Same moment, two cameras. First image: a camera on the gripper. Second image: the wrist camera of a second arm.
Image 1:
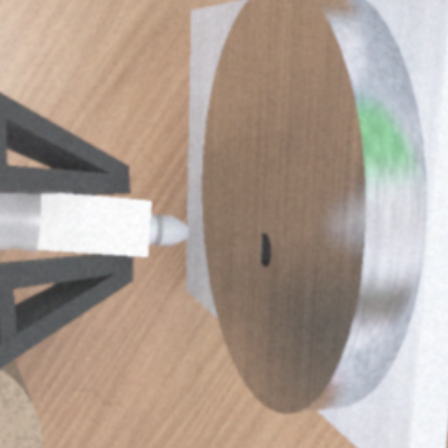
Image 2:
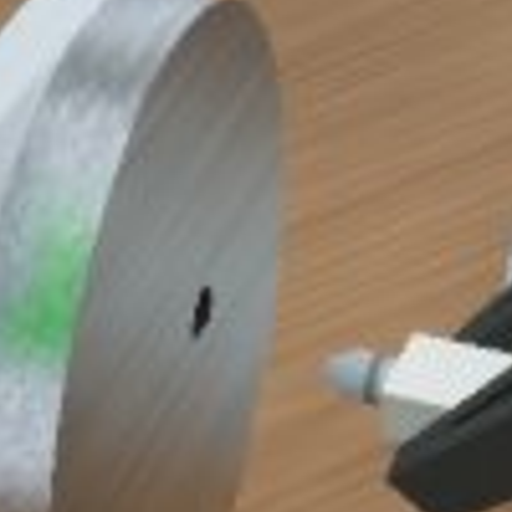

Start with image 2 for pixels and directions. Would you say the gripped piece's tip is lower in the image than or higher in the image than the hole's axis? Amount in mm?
Lower, 2 mm
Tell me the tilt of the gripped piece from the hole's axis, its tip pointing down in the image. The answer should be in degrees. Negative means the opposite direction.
-2
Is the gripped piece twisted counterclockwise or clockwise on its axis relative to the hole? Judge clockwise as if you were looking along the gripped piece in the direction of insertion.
Counterclockwise
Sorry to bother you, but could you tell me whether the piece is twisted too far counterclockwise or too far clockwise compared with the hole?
Counterclockwise
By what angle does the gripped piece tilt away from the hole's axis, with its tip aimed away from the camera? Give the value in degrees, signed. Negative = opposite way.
6
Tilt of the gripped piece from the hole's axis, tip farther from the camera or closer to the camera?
Farther
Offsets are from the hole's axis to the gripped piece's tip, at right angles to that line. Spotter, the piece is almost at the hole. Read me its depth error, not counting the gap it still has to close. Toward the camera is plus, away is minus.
+2 mm
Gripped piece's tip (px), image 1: (186, 232)
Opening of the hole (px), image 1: (264, 250)
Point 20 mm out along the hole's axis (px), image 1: (126, 256)
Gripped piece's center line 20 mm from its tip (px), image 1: (39, 220)
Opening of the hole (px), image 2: (202, 315)
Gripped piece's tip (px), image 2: (327, 368)
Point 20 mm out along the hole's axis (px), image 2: (443, 360)
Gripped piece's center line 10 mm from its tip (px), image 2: (446, 396)
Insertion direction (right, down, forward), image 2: [-0.93, -0.16, 0.33]
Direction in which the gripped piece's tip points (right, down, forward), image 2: [-0.88, -0.19, 0.44]
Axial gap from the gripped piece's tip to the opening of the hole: 11 mm
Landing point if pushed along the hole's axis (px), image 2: (191, 342)
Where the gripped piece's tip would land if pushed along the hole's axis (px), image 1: (263, 229)
